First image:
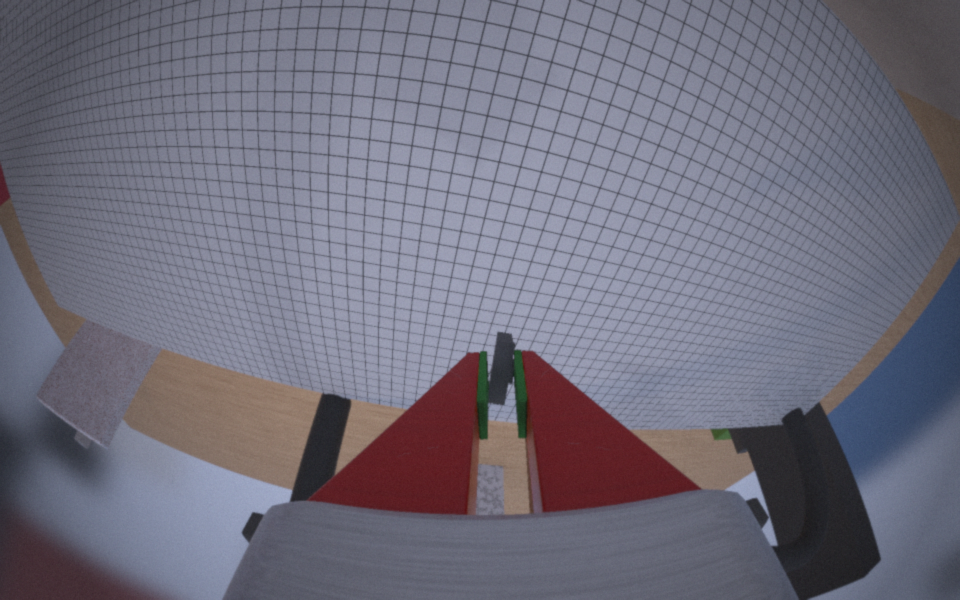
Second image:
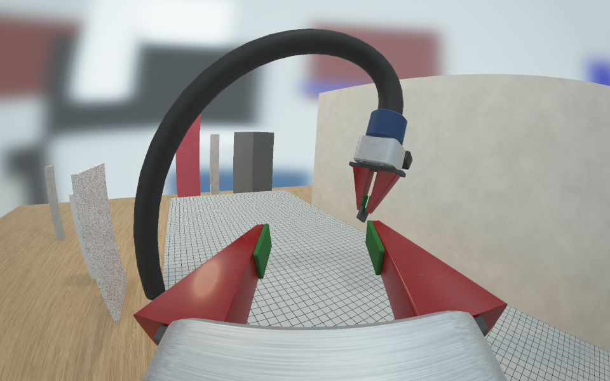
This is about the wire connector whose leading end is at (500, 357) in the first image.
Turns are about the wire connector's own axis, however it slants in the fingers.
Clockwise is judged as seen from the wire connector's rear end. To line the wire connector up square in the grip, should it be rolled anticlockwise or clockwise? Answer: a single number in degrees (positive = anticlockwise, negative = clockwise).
+11
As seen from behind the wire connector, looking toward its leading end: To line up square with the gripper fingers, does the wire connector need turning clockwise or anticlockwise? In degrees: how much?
11° anticlockwise
